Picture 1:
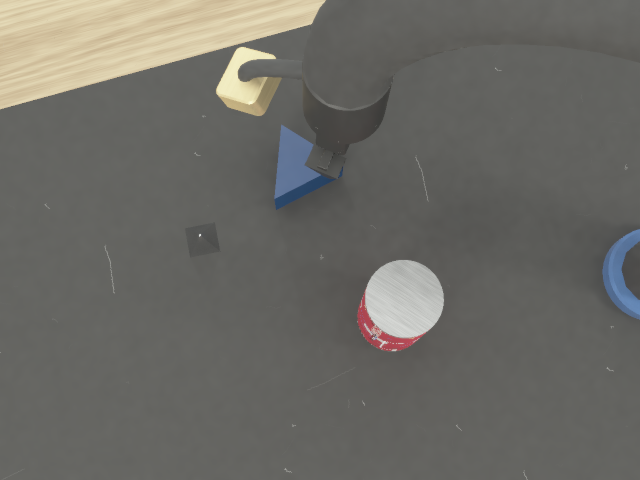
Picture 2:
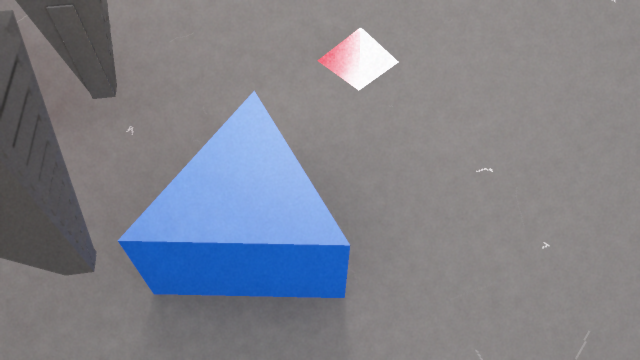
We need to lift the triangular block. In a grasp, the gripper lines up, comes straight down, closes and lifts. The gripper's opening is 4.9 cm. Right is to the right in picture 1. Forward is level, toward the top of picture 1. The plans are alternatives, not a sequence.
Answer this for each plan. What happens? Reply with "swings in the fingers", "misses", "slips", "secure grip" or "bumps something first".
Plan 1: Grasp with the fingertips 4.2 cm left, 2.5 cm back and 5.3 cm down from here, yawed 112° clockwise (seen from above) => bumps something first
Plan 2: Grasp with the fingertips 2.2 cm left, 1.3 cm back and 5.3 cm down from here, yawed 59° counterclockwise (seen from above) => bumps something first
